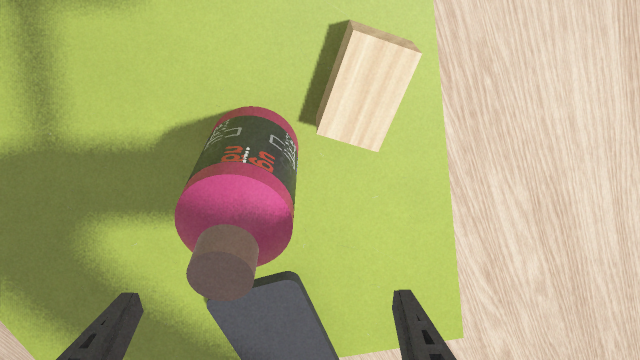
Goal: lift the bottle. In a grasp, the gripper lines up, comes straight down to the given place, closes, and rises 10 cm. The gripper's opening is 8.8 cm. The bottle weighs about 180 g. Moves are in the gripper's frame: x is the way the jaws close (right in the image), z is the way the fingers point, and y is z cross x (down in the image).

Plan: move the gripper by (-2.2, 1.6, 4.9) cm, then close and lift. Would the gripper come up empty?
No.
